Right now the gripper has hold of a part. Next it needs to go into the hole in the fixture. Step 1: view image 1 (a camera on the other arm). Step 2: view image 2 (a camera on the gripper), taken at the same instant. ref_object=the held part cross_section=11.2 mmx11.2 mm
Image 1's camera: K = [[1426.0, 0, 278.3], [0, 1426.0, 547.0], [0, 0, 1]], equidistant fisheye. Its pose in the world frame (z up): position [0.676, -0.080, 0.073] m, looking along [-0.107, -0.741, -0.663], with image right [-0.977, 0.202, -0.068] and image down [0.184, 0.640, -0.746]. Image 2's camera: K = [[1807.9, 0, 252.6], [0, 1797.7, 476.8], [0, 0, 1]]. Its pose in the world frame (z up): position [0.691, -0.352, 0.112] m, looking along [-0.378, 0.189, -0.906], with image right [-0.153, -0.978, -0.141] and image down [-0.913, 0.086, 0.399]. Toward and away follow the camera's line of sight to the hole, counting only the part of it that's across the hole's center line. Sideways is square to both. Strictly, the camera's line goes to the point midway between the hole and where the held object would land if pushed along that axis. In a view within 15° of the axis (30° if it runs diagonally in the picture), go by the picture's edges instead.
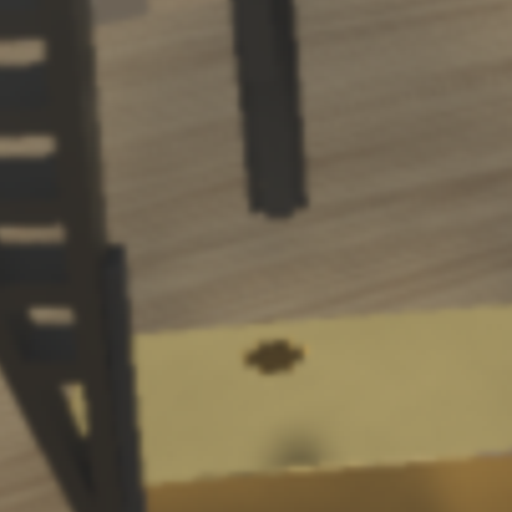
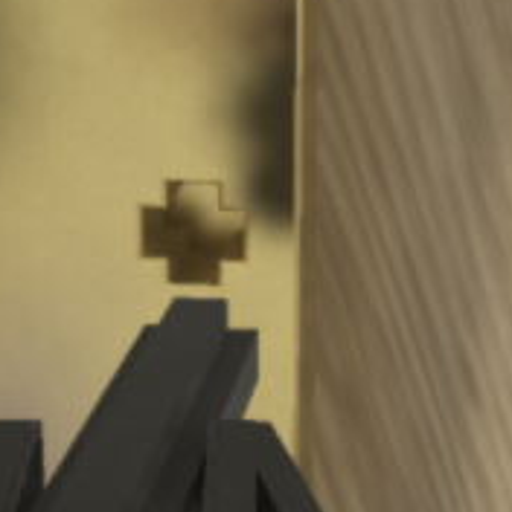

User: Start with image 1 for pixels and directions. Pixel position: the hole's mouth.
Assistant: (274, 355)
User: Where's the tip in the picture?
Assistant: (278, 207)
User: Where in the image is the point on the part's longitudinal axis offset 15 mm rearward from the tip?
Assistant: (272, 135)
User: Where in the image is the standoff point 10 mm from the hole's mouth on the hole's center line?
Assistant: (271, 311)
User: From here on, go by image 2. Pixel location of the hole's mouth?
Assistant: (191, 236)
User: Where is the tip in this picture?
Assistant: (202, 349)
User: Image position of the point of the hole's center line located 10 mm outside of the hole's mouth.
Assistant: (175, 261)
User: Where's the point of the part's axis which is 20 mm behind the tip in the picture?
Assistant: (165, 425)
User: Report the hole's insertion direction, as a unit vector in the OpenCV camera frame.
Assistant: [0.14, -0.40, 0.91]
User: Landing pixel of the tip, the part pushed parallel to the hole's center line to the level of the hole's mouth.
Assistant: (245, 263)
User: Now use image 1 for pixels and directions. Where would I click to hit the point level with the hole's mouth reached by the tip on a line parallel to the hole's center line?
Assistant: (288, 336)
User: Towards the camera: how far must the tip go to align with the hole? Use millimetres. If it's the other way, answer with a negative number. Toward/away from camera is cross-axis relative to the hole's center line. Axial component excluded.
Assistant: +6
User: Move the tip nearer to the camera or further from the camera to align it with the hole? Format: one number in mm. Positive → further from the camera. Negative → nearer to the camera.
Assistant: -6
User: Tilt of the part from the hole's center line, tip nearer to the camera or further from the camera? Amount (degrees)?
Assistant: 0°
